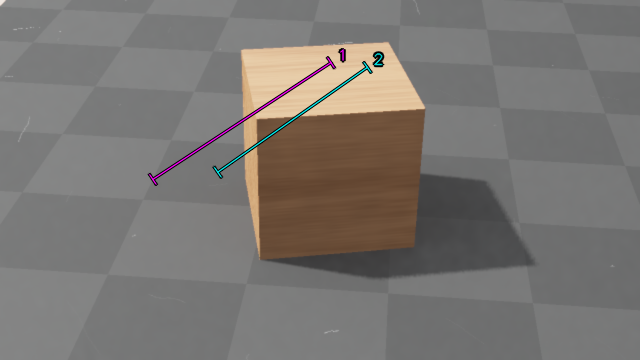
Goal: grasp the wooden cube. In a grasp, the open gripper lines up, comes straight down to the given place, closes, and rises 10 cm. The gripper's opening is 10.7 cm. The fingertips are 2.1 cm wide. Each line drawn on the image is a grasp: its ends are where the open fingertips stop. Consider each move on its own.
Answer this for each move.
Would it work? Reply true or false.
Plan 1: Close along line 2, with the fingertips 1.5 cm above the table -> false
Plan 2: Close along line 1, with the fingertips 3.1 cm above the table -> false
